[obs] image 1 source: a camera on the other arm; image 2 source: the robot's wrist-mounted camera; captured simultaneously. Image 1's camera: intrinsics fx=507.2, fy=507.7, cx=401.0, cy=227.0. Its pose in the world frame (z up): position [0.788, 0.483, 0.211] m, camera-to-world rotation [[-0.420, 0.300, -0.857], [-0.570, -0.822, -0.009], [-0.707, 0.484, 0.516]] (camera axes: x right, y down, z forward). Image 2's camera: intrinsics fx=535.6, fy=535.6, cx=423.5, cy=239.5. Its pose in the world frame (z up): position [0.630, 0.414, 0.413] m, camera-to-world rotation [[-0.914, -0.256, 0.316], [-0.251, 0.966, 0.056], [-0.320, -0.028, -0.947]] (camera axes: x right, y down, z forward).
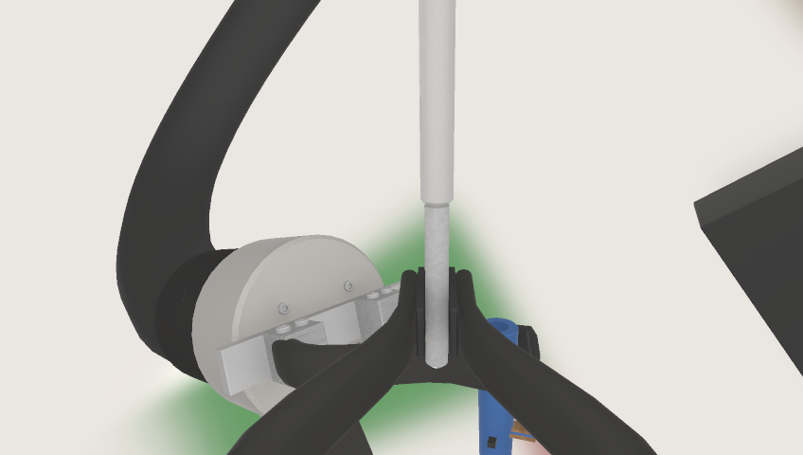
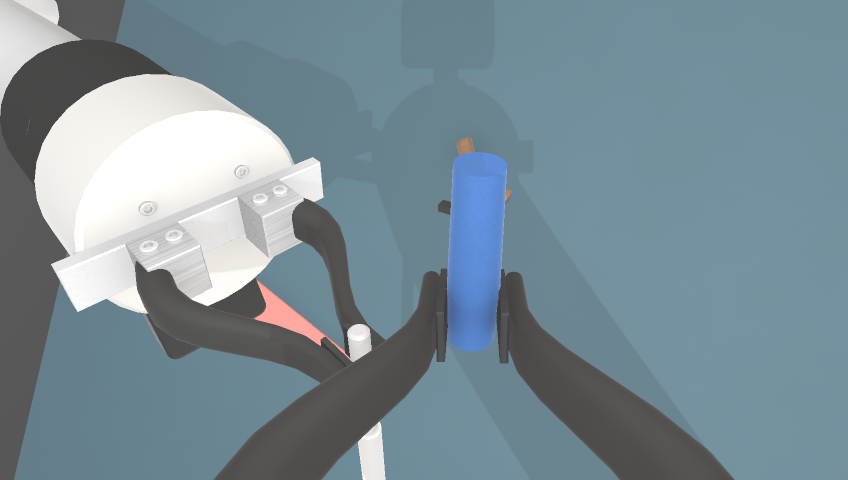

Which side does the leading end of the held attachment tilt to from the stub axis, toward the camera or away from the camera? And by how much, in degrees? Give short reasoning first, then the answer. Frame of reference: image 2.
Leading end at [470, 334]
30 mm back along its center line: [475, 237]
If it were straight, that would be at [478, 240]
The difference has a component of 3.5 px away from the camera
At about 2.91 px/mm, that's 3.5 / 2.91 = 1.2 mm
Its tail end leans asin(1.2 / 30) = 2° that way, so its leading end points toward the camera
So: toward, 2 degrees
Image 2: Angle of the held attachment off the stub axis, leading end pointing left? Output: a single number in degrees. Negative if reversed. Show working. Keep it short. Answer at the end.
Leading end at [470, 334]
30 mm back along its center line: [475, 237]
If it were straight, that would be at [478, 240]
The difference has a component of 2.3 px left
At about 4.63 px/mm, that's 2.3 / 4.63 = 0.5 mm
Its tail end leans asin(0.5 / 30) = 1° that way, so its leading end points right
So: -1
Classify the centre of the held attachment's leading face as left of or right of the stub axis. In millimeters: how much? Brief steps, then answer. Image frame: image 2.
Leading end at [470, 334], stub at [358, 329]
Gap along the axis ≈ 1.2 mm
Pushed straight on, it lands at [470, 338]
Its miss has a component of 111.8 px right
Scale that way ≈ 3.96 px/mm
Offset = 111.8 / 3.96 = 28.2 mm
So: right, 28.2 mm
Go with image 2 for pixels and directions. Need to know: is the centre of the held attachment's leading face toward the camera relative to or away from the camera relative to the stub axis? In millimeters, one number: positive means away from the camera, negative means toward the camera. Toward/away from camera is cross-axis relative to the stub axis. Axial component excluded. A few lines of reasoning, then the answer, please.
Image 2: leading end at [470, 334], stub at [358, 329]
Image 1: leading end at [498, 326], stub at [436, 363]
Let g be the gap along the axis, d the offset away from image 2's camera, and s the offset to the right in image 2
s ≈ 28.2 mm
In image 2 it looks -4.6 mm out along the axis: 0.68 g + 0.73 d - 0.11 s = -4.6
In image 1 it looks 18.2 mm across the axis (right is positive): 0.69 d + 0.72 s = 18.2
Solving: g = 1.1 mm, d = -3.0 mm
So: -3.0
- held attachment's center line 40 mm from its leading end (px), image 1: [495, 439]
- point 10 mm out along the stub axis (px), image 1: [436, 396]
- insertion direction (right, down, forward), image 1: [-0.02, -0.95, -0.32]
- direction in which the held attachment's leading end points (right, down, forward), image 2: [0.01, 0.81, 0.59]
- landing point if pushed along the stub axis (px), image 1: [498, 322]
